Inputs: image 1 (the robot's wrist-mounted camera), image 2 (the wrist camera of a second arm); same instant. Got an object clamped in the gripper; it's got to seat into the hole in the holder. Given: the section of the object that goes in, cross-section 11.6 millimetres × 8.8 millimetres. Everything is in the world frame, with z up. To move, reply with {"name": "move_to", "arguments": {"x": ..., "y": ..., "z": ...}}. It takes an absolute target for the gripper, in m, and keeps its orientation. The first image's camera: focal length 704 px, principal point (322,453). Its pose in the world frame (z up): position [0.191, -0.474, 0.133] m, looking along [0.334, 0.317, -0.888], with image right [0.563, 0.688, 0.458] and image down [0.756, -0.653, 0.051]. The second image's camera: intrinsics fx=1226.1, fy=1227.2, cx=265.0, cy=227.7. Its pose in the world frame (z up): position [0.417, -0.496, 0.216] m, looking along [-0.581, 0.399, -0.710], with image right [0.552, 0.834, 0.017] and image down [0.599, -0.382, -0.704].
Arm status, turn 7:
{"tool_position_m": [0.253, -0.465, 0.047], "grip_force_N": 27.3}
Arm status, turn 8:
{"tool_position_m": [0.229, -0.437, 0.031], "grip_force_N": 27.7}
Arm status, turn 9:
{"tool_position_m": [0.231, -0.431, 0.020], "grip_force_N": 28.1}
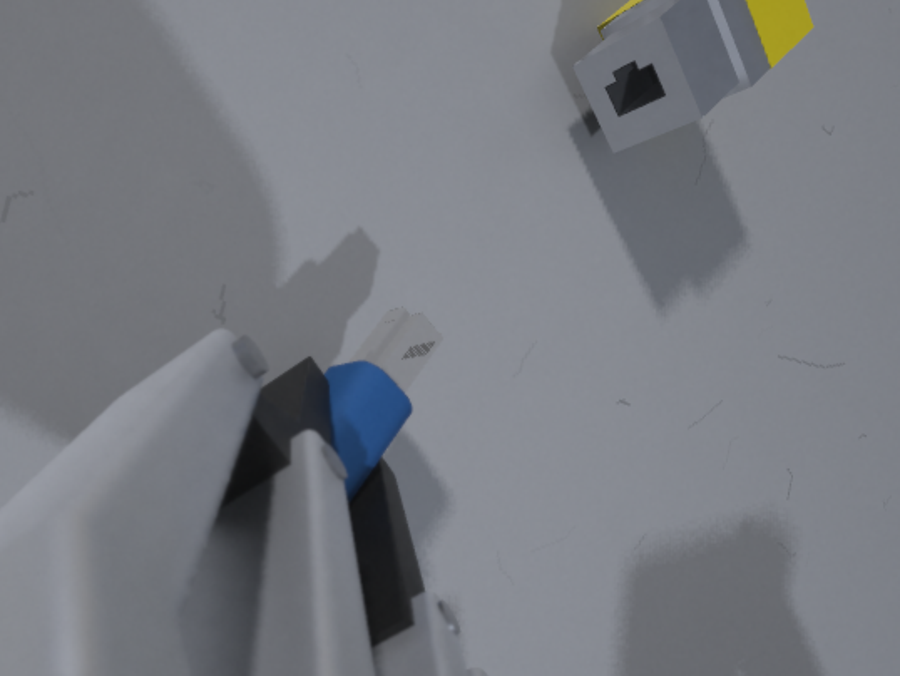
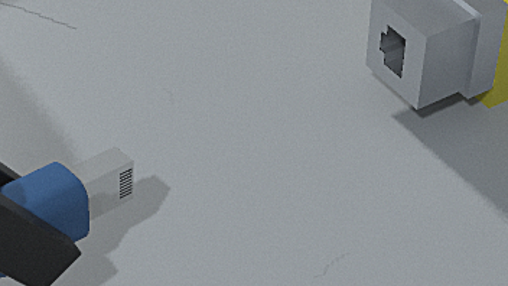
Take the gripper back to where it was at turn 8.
{"name": "move_to", "arguments": {"x": 0.229, "y": -0.437, "z": 0.031}}
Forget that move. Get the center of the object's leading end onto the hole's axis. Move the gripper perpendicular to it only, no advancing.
{"name": "move_to", "arguments": {"x": 0.226, "y": -0.431, "z": 0.018}}
